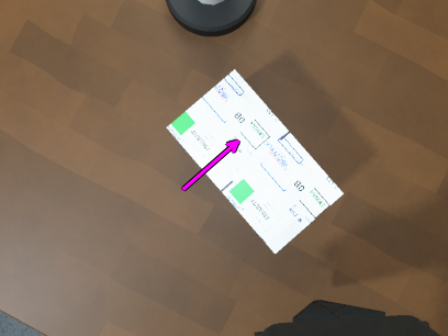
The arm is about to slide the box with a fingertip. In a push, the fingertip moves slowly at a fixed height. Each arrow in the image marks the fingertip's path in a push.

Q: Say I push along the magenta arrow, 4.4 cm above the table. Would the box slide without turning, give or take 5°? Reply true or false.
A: false
